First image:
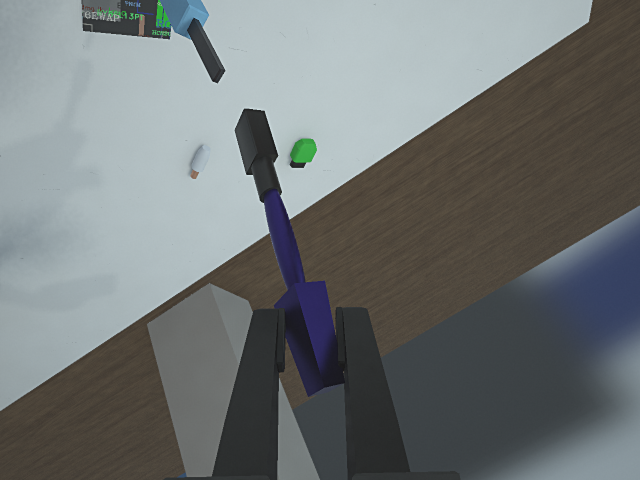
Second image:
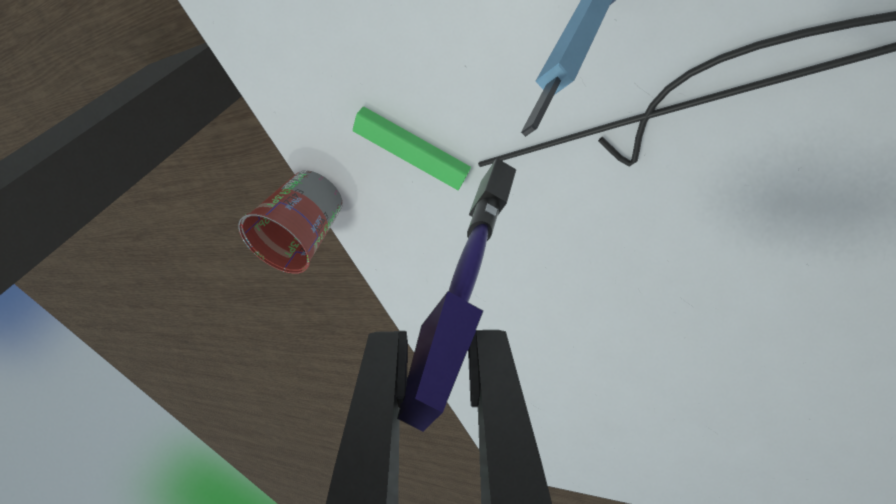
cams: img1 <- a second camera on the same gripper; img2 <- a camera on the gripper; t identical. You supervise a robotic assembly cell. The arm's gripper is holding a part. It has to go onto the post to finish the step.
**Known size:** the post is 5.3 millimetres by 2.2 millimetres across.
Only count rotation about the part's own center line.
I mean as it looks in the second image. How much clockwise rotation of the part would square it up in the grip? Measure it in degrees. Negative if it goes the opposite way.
-27

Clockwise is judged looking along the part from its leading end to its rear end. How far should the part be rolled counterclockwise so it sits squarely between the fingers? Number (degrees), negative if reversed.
-27

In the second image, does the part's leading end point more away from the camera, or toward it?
away

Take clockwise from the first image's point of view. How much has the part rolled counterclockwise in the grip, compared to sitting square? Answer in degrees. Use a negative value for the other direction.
-27

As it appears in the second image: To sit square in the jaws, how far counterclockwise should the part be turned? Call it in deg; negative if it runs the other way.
27
